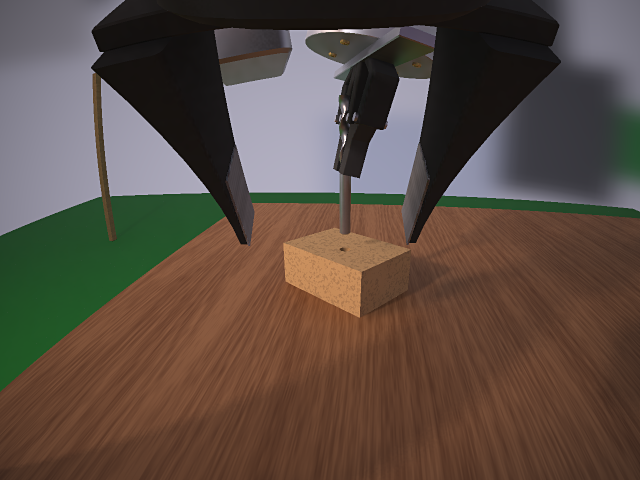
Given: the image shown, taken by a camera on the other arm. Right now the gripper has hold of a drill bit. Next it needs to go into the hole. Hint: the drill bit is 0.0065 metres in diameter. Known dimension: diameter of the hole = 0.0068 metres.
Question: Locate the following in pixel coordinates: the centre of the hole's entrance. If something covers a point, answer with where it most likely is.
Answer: (344, 249)
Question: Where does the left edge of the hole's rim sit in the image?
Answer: (339, 249)
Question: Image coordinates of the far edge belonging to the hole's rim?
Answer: (344, 247)
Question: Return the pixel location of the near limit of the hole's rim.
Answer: (344, 251)
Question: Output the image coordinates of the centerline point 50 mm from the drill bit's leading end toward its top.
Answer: (344, 148)
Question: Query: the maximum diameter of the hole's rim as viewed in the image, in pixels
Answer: 11 px
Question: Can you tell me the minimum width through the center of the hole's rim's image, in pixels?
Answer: 4 px
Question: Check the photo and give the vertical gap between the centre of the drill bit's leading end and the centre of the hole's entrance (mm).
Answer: 10.1 mm
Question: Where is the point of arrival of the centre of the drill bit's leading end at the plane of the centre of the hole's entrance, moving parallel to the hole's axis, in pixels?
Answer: (344, 249)
